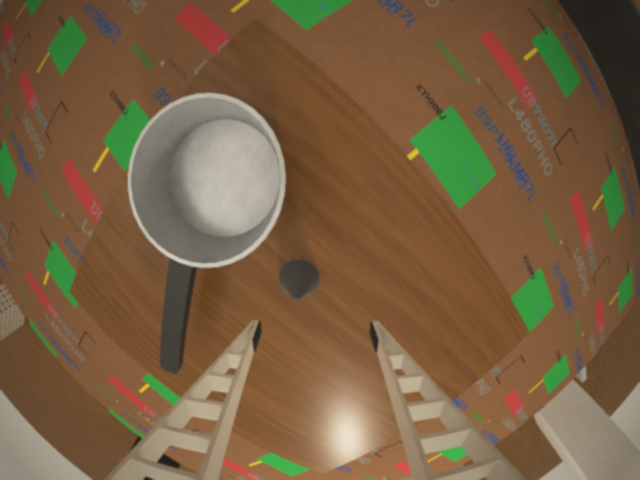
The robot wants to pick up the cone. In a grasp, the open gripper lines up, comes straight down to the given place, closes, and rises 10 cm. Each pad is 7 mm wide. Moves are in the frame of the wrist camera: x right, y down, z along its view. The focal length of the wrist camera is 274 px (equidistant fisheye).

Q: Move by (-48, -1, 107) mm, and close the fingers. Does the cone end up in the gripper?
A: No

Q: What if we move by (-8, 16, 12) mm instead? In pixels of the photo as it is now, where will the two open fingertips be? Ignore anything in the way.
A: (252, 345) and (350, 347)

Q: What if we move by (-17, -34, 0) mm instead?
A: (227, 260) and (337, 261)
